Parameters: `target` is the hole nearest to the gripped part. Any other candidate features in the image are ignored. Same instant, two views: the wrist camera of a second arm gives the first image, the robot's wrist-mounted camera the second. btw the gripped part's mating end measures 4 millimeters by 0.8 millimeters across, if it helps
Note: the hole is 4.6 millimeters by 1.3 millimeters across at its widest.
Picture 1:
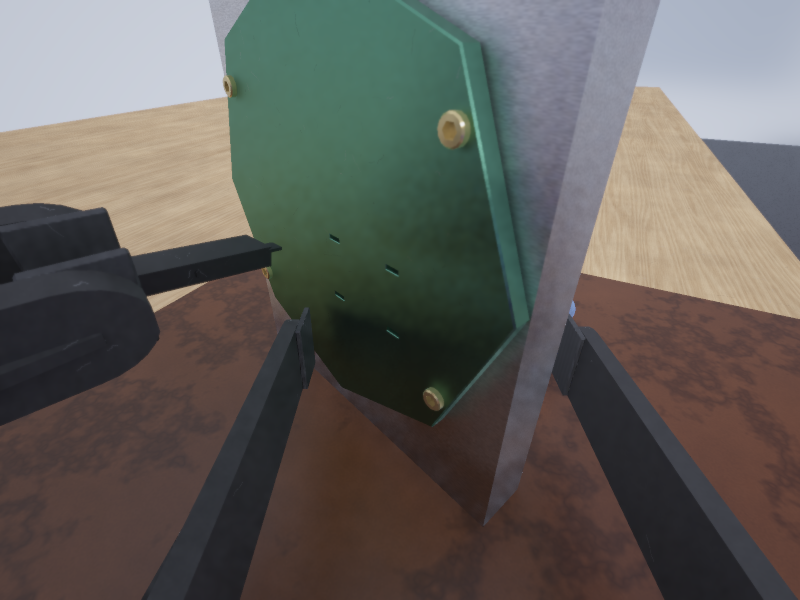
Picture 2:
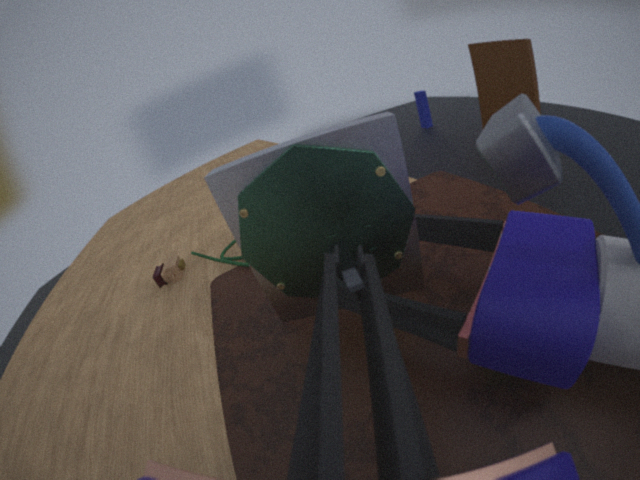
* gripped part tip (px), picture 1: (277, 246)
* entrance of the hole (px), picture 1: (334, 238)
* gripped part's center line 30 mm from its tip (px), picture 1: (147, 274)
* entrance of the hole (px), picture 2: (332, 234)
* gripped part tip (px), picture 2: (335, 243)
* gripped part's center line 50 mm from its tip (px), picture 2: (352, 280)
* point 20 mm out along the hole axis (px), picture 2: (333, 251)
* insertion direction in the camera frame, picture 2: [-0.01, -0.52, 0.85]
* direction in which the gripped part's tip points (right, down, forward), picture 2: [-0.11, -0.33, 0.94]
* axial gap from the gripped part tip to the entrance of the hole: 18 mm
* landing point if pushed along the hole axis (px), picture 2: (333, 228)
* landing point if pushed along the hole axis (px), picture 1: (337, 226)
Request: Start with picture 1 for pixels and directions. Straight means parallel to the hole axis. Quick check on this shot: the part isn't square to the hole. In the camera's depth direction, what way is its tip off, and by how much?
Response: Away from the camera, 12.3°
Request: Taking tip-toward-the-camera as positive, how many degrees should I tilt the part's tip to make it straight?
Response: 12.3 degrees
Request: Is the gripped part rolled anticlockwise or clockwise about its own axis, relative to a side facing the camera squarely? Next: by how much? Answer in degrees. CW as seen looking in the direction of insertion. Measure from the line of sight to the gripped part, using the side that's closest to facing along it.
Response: Hard to tell from this view: probably between 49.0° clockwise and 20.0° clockwise. I'd look again from closer, or from another side.
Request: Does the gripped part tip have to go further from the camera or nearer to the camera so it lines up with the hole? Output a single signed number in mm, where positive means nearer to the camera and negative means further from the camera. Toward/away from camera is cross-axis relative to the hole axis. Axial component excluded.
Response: -4
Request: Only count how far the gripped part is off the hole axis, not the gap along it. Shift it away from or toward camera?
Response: Away
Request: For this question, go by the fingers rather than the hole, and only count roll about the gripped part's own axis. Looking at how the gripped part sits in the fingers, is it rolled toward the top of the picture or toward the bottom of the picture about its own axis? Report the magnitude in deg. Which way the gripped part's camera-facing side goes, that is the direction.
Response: Can't tell exactly from this view: somewhere between 39.0° up and 11.0° up. A closer look or another angle would help.
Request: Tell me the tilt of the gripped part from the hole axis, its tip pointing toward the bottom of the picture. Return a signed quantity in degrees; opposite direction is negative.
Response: 4.5
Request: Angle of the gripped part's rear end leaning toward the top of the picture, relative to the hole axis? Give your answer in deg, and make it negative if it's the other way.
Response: 4.5
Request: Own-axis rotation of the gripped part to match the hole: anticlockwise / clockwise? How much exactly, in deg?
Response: Can't tell exactly from this view: somewhere between 13.0° clockwise and 16.0° anticlockwise. I'd look again from closer, or from another side.
